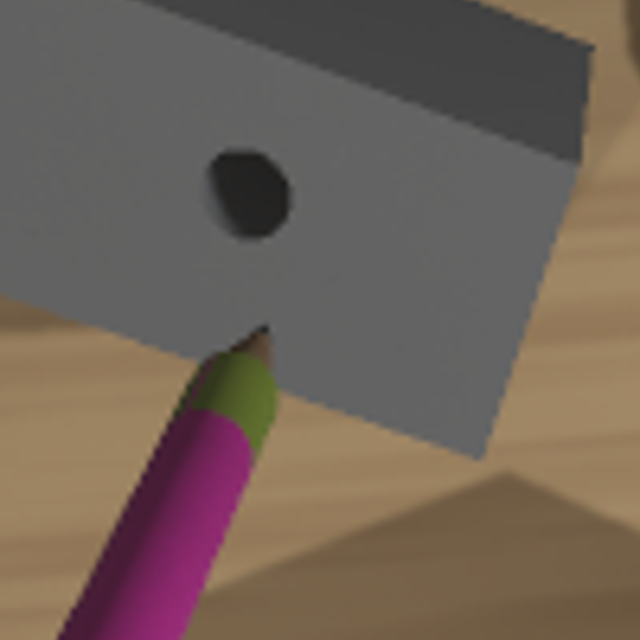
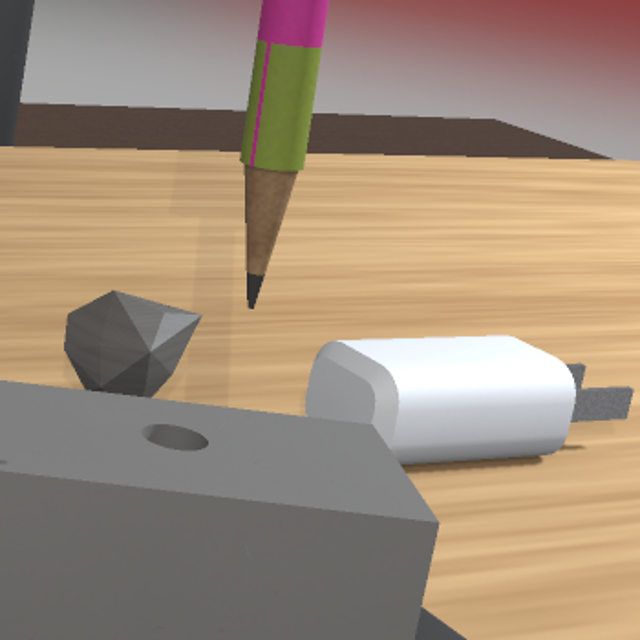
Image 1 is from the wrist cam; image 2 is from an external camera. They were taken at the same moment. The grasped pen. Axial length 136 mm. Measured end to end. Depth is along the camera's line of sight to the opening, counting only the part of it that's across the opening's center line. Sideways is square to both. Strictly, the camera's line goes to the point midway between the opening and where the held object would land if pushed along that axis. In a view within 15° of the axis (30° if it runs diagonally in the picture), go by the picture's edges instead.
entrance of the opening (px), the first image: (246, 195)
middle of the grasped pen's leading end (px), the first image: (265, 328)
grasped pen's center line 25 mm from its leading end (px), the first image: (218, 429)
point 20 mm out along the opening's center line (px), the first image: (214, 269)
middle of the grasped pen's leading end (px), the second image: (250, 307)
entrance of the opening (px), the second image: (174, 437)
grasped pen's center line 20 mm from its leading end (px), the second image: (275, 137)
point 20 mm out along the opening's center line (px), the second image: (202, 277)
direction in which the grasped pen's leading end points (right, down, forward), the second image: [-0.10, 0.97, 0.22]
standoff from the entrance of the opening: 0.018 m
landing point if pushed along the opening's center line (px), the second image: (223, 455)
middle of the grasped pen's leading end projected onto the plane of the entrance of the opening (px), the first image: (291, 257)
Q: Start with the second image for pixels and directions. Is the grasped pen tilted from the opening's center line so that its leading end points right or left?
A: right
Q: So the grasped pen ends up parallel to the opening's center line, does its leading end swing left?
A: yes
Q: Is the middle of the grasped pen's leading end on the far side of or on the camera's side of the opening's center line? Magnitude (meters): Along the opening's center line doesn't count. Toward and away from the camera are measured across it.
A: 0.003 m to the camera's side
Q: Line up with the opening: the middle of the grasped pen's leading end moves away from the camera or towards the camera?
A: away
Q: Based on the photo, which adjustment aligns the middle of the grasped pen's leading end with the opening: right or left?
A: left
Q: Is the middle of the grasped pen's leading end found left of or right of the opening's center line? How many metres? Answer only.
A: 0.006 m right
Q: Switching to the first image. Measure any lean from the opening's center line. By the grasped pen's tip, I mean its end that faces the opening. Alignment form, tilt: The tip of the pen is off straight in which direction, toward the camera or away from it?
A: The tip is off straight by 2° away from the camera.
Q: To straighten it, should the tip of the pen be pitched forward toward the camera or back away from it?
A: The tip should be pitched forward toward the camera.
